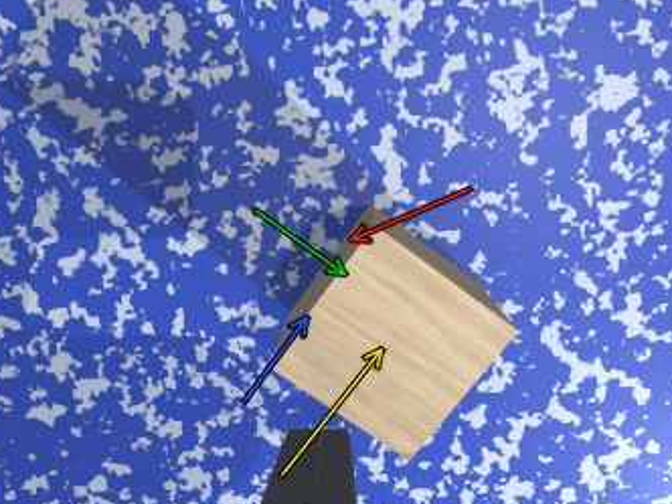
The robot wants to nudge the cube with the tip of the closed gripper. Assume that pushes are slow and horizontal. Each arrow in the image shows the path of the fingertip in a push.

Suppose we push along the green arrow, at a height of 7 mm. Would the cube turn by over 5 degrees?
No.
